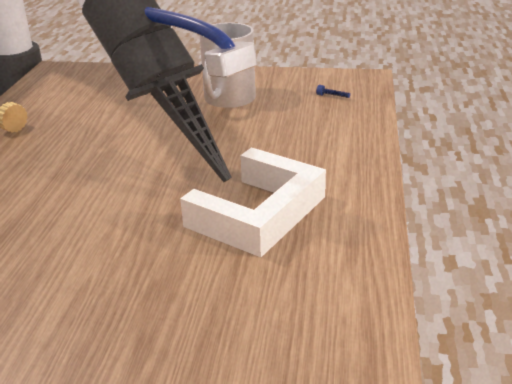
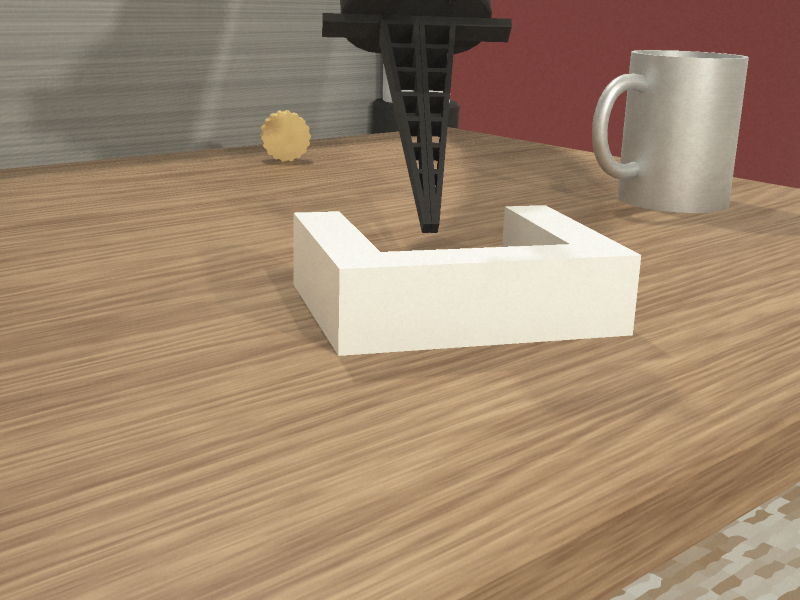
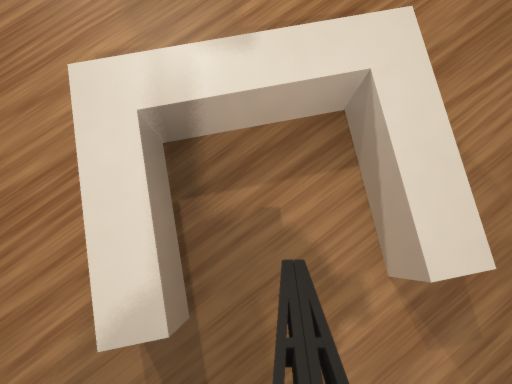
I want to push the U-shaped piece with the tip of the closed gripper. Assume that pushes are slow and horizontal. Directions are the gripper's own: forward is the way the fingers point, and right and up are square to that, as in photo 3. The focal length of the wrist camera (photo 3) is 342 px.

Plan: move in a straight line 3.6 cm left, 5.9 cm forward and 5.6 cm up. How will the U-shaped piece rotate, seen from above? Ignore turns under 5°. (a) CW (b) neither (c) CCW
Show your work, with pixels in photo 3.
The push goes from [292, 267] to [189, 46].
In photo 3, it goes mostly up.
The center of mass is at [262, 146]. Projected to the push's height, it's at [263, 136].
The push's line passes left of the center of mass.
Pushing up, left of the center of mass, turns it clockwise.
Answer: a
